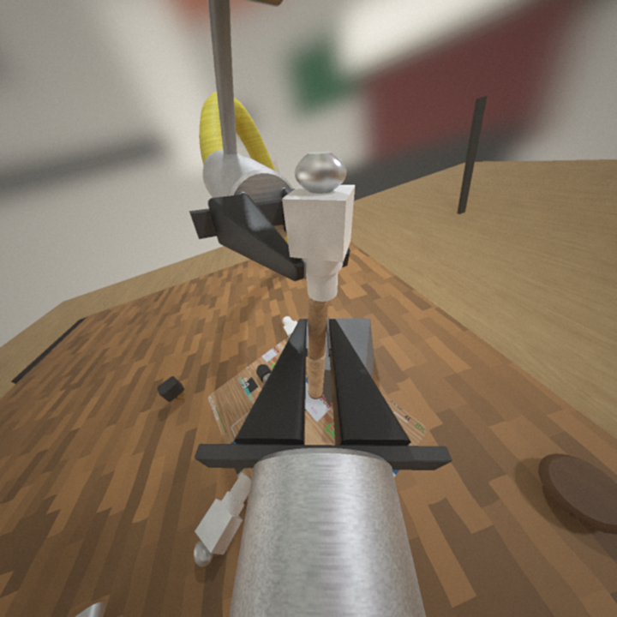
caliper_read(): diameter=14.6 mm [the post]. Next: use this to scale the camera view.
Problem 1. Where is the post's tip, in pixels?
(318, 297)
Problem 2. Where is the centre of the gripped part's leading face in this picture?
(322, 292)
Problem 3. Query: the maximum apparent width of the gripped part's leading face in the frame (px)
29 px
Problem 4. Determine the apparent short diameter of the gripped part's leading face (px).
18 px
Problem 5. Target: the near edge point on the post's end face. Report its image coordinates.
(318, 302)
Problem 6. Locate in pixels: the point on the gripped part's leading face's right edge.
(337, 292)
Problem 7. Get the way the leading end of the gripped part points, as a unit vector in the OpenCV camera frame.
[0.06, 0.73, 0.68]
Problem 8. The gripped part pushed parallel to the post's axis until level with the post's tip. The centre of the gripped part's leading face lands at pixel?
(322, 301)
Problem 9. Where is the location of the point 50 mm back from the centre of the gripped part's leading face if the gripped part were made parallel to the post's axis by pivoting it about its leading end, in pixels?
(326, 212)
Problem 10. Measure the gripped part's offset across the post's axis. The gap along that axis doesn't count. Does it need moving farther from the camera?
Yes.
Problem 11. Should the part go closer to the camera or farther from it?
Farther
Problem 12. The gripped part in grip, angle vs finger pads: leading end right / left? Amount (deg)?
Right, 5°
